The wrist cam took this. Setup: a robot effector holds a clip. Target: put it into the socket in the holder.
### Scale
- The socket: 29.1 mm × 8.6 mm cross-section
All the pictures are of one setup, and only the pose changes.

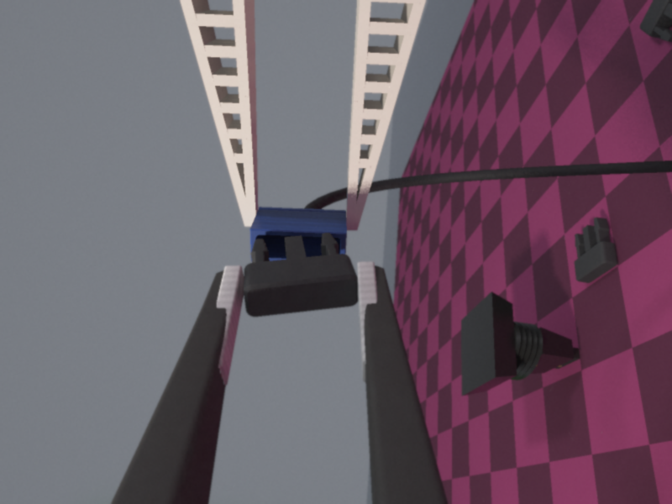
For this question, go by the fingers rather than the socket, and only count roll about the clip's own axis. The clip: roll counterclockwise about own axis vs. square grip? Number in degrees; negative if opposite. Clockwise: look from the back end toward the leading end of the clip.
0
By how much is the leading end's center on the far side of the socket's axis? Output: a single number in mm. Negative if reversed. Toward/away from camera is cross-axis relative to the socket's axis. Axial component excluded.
-1
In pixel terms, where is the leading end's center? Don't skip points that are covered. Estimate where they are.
x=293, y=246
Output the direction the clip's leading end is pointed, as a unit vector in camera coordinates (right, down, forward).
[-0.15, -0.44, 0.89]

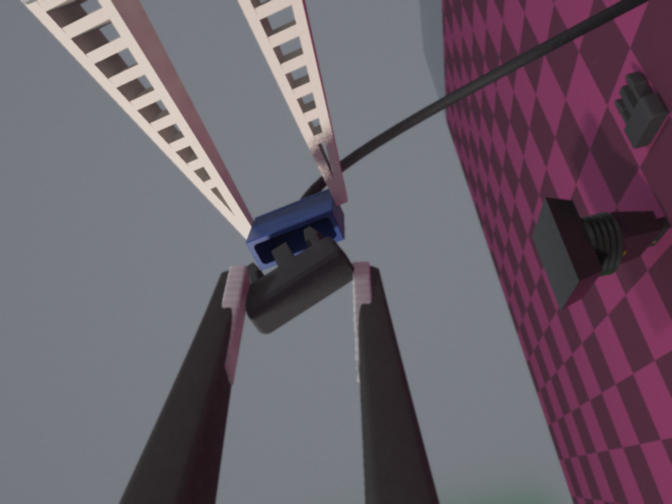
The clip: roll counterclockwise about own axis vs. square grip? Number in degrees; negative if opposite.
28
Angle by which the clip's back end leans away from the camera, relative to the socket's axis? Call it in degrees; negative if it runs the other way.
-11
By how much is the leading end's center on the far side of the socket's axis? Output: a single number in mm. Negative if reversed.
2
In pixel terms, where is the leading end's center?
x=284, y=254
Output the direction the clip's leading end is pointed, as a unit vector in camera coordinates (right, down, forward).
[-0.25, -0.32, 0.92]

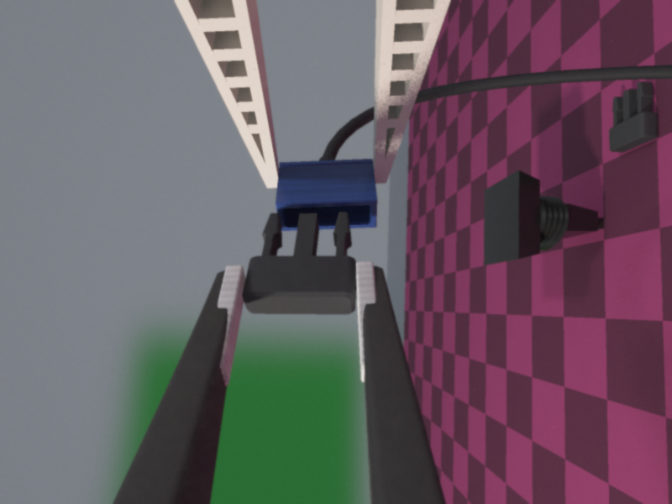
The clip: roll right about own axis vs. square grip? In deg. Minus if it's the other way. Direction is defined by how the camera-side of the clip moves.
-3
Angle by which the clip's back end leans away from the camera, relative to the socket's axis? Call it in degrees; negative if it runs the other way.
4
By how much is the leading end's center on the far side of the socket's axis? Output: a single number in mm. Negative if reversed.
1
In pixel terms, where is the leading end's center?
x=309, y=220
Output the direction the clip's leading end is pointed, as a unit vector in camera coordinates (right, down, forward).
[0.06, -0.76, 0.65]

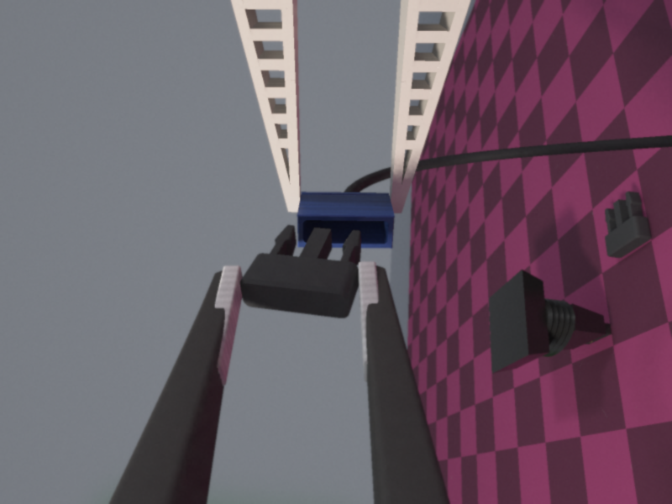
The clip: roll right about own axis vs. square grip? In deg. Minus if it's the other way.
-1
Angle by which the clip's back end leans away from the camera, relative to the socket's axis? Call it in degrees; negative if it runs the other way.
8
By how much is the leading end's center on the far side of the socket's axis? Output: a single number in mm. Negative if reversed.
0
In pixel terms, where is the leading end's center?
x=323, y=237
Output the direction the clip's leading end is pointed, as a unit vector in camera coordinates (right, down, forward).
[0.24, -0.55, 0.80]
